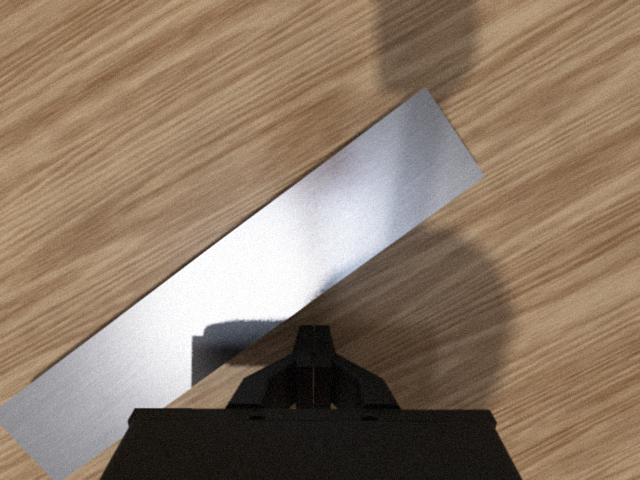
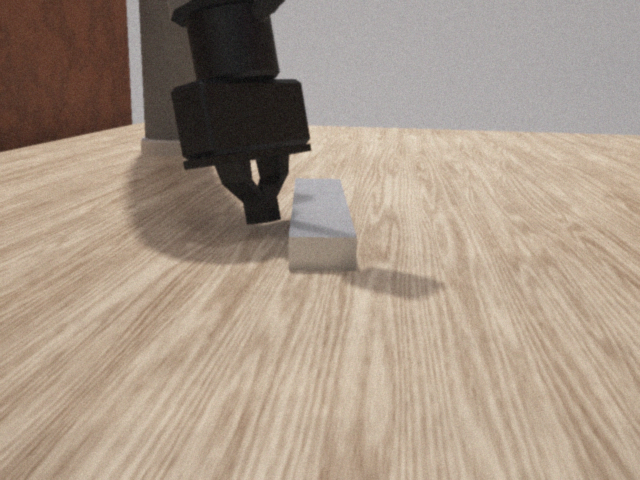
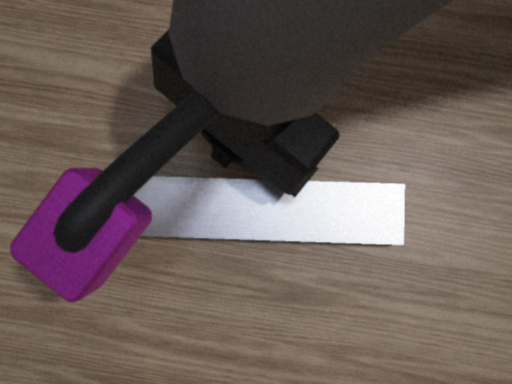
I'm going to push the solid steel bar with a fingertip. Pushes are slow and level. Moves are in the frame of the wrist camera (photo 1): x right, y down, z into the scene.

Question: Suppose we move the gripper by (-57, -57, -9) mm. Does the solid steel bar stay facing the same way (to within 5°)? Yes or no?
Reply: No

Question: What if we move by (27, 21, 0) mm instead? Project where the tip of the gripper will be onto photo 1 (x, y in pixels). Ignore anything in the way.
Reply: (375, 394)

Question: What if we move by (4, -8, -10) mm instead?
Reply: (323, 334)
